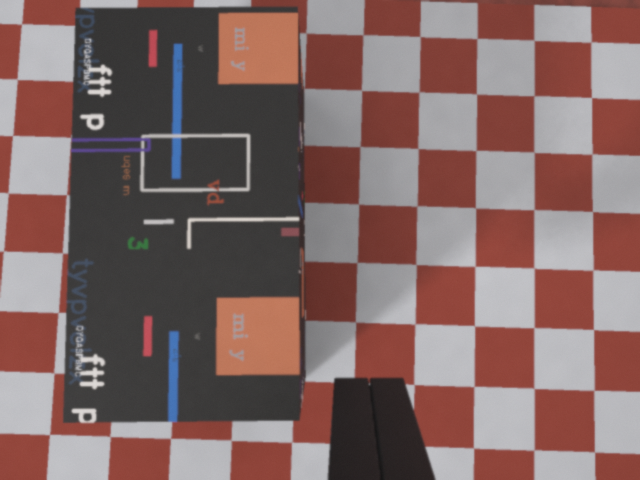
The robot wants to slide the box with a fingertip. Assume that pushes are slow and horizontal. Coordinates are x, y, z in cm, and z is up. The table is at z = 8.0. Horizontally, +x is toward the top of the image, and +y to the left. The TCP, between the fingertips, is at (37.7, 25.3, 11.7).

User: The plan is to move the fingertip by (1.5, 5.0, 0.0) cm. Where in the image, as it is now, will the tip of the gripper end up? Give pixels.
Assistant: (122, 323)

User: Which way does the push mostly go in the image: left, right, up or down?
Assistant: left

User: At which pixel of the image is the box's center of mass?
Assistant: (209, 222)

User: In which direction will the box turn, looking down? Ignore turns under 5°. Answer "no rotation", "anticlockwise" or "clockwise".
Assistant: clockwise

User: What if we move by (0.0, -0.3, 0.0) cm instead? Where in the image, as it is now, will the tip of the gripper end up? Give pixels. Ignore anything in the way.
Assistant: (383, 397)
